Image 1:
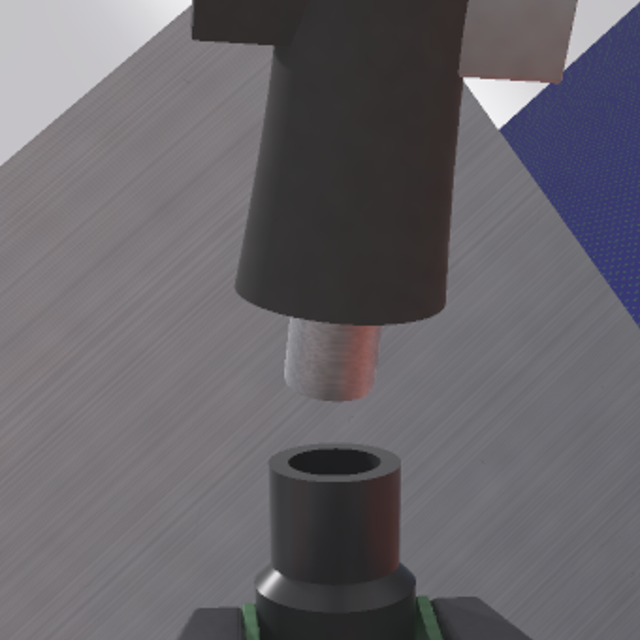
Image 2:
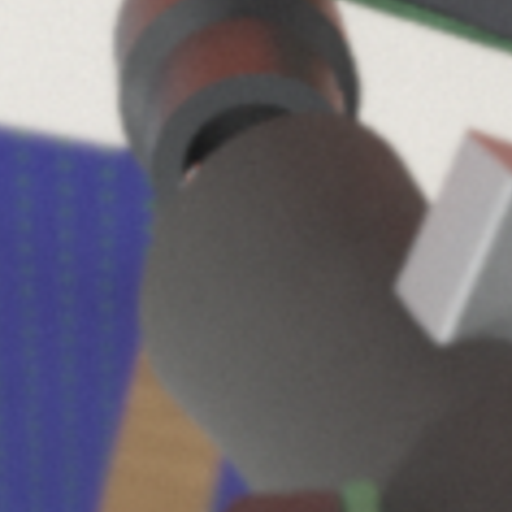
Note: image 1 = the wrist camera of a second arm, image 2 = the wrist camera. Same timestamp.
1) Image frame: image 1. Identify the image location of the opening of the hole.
[334, 461]

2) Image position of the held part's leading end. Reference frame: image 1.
[328, 383]

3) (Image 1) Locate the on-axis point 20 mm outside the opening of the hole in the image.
[333, 234]

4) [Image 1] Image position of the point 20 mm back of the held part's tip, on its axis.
[356, 157]

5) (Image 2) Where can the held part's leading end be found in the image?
[238, 215]

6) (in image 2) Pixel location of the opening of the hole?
[254, 171]

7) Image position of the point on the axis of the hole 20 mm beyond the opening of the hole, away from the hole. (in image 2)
[283, 319]

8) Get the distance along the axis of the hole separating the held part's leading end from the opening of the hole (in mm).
6.8

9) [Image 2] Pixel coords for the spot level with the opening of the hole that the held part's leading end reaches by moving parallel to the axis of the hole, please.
[229, 168]

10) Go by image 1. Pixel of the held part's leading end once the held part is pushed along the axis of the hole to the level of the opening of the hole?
[328, 457]

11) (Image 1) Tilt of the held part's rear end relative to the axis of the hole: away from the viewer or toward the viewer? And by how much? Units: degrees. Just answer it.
10° toward

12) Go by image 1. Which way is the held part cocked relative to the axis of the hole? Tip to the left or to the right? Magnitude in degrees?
7° left

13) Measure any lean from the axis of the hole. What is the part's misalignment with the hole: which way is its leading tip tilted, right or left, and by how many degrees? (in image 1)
Left, 7 degrees

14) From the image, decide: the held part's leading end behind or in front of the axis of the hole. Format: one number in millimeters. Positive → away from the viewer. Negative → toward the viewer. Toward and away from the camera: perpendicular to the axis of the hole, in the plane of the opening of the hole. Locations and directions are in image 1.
1.3

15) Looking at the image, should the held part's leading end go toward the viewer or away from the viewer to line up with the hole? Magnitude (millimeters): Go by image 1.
1.3 mm toward

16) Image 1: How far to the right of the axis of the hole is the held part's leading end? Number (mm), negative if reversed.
-0.5
